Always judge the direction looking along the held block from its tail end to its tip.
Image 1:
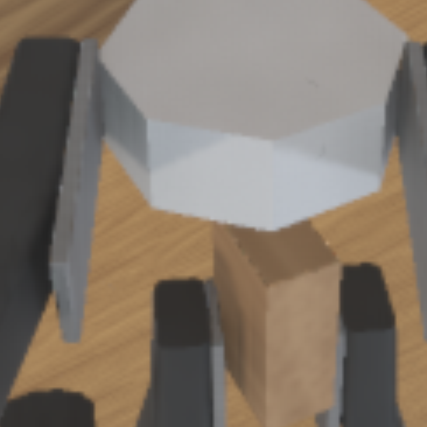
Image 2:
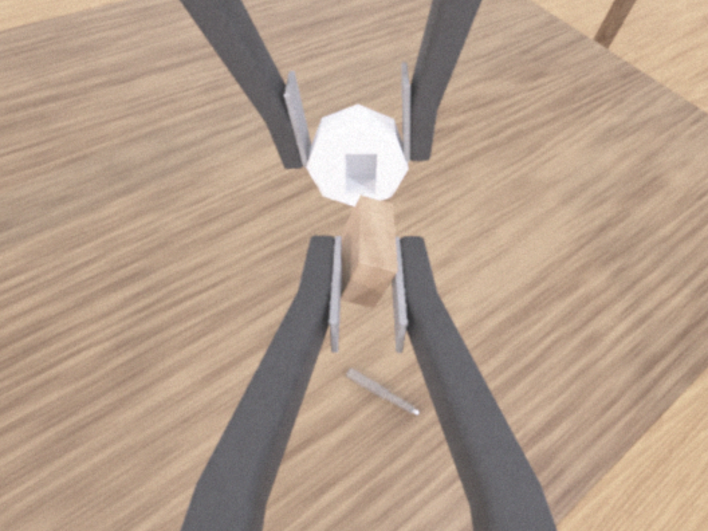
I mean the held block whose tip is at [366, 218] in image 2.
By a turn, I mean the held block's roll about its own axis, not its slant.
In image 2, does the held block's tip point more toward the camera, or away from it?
away
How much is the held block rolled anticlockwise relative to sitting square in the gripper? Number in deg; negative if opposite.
-19.7
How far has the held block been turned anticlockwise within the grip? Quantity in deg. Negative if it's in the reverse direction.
-19.7
